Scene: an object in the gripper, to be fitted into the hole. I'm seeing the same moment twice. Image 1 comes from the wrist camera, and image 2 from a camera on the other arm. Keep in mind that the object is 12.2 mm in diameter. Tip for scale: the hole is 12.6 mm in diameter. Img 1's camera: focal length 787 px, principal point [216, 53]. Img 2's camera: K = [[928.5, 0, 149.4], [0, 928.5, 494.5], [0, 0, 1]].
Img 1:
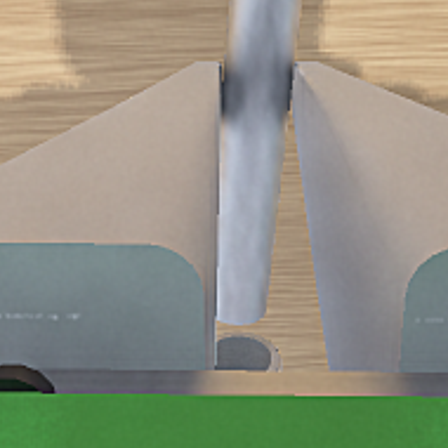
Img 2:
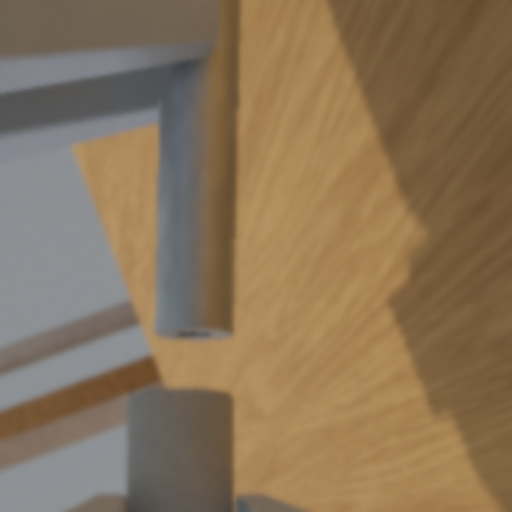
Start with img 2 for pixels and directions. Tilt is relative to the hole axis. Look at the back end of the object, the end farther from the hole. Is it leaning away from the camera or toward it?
Toward it
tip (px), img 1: [234, 305]
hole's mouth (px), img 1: [238, 357]
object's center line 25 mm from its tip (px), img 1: [246, 183]
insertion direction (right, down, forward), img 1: [0.00, 0.96, 0.29]
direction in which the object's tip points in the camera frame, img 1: [-0.08, 0.96, 0.27]
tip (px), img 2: [194, 334]
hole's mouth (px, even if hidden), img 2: [180, 396]
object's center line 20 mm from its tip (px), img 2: [196, 203]
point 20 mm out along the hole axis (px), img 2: [179, 267]
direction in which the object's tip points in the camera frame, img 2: [-0.02, 1.00, 0.02]
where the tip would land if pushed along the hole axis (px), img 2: [194, 397]
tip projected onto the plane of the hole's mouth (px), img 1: [234, 349]

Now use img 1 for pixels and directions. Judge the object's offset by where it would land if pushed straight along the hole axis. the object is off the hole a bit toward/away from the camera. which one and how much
away, 2 mm

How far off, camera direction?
2 mm too far from the camera.
